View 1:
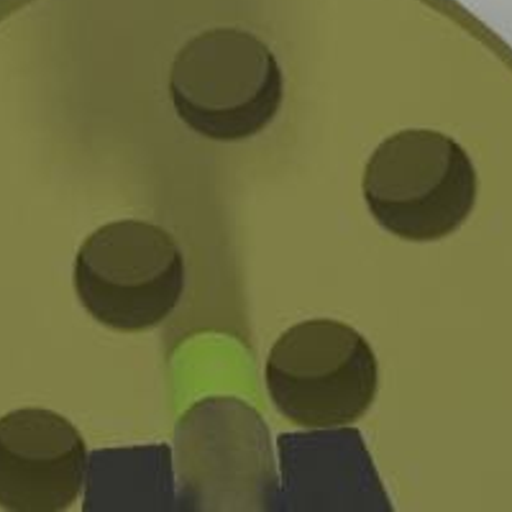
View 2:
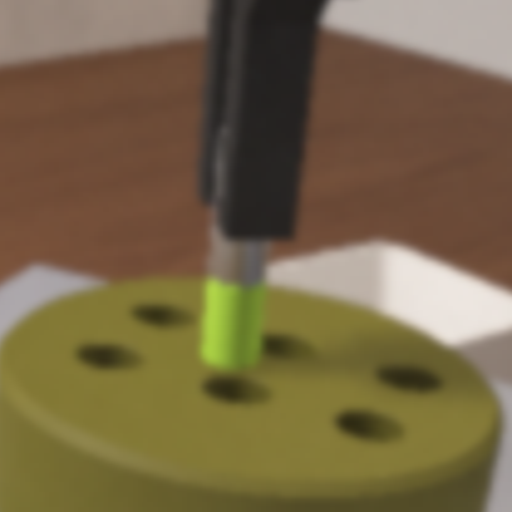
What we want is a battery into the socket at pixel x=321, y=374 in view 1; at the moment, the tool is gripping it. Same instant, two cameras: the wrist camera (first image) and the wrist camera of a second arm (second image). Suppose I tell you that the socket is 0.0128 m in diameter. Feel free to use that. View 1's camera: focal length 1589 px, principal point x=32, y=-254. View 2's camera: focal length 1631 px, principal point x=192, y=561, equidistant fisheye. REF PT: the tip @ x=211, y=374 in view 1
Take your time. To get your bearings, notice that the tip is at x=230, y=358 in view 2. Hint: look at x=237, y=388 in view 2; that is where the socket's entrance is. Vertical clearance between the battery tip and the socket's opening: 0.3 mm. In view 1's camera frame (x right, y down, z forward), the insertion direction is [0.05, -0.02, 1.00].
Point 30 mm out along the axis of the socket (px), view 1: x=362, y=501
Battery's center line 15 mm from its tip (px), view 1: x=220, y=436
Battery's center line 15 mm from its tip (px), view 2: x=237, y=283
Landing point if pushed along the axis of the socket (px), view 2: x=230, y=360
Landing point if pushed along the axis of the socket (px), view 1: x=211, y=373
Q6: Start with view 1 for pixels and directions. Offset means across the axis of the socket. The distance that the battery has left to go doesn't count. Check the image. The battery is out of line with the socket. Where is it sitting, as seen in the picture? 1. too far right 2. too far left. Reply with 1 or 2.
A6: 2
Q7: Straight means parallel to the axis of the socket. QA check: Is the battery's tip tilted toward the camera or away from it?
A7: The tip is tilted 2° toward the camera.
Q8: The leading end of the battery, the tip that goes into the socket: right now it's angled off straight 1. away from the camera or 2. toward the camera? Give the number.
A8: 2
